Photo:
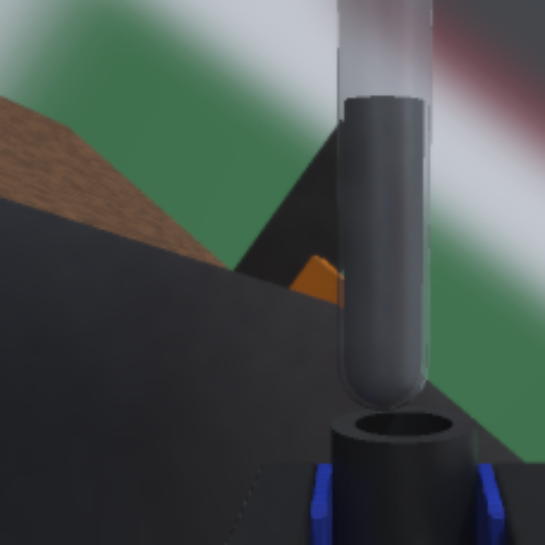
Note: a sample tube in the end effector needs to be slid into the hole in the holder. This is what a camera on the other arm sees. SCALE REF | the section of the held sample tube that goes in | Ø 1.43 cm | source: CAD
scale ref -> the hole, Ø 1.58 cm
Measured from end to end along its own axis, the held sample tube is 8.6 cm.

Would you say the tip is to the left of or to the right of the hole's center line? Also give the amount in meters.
Left, 0.0033 m
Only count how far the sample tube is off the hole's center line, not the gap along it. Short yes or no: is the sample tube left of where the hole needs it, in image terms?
Yes
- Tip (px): [382, 409]
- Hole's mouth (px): [403, 423]
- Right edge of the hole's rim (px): [452, 423]
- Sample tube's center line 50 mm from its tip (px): [384, 85]
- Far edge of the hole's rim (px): [403, 411]
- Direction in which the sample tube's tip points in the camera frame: [-0.01, 1.00, 0.08]
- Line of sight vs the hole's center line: 76°
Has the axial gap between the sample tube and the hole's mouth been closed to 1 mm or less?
No
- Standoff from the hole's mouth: 0.0030 m
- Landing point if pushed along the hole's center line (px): [382, 428]
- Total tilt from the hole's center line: 1°
